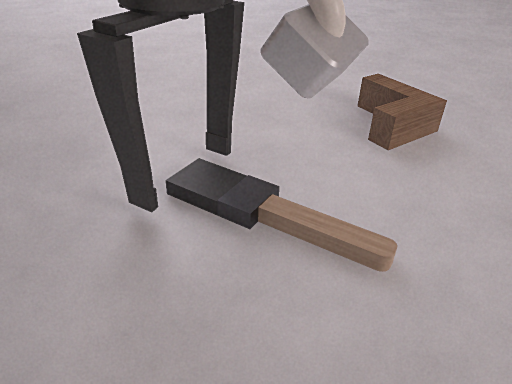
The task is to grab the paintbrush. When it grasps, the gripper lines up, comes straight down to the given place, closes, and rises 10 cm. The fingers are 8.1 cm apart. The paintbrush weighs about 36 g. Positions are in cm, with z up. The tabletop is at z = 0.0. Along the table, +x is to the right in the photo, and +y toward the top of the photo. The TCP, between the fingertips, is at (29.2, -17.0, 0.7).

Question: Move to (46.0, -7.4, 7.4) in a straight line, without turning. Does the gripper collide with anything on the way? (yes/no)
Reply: no
